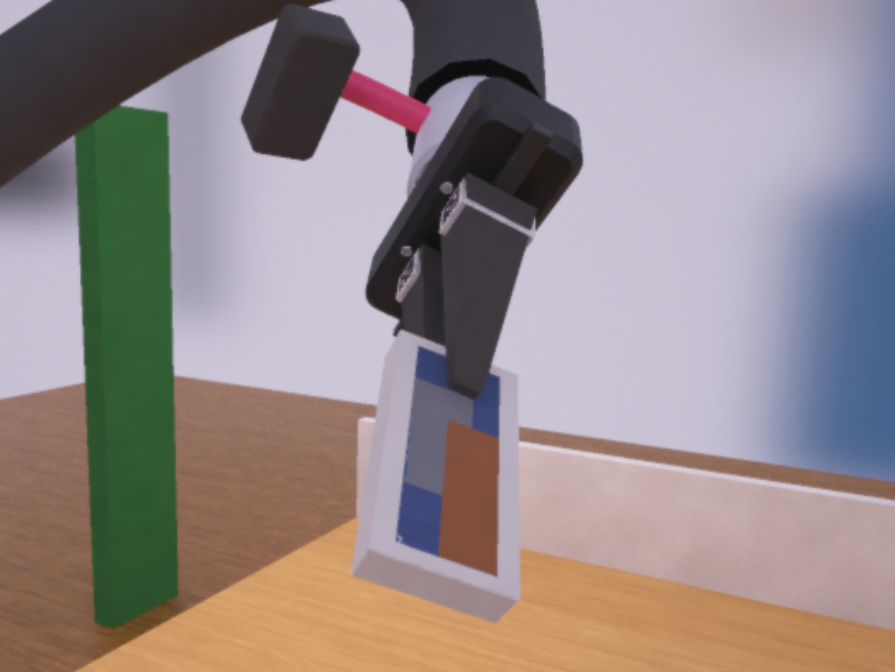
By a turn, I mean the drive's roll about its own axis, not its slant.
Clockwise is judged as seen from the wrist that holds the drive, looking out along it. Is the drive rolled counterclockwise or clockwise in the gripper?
clockwise
